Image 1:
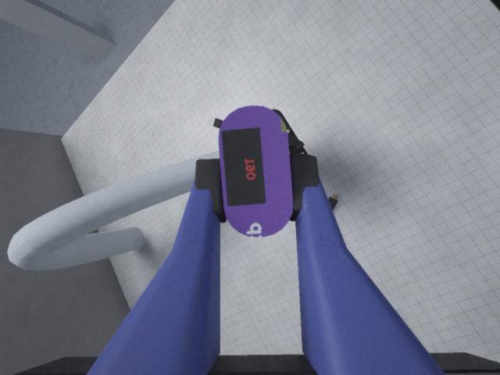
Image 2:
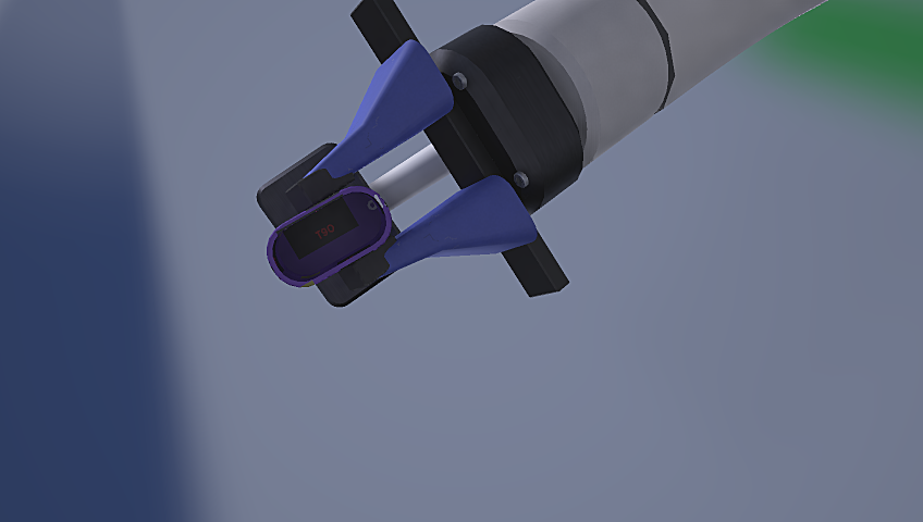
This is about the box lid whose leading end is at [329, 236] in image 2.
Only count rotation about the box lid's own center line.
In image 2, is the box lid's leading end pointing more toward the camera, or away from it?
Toward
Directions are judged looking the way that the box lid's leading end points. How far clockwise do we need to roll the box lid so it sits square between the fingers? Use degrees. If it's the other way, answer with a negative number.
3
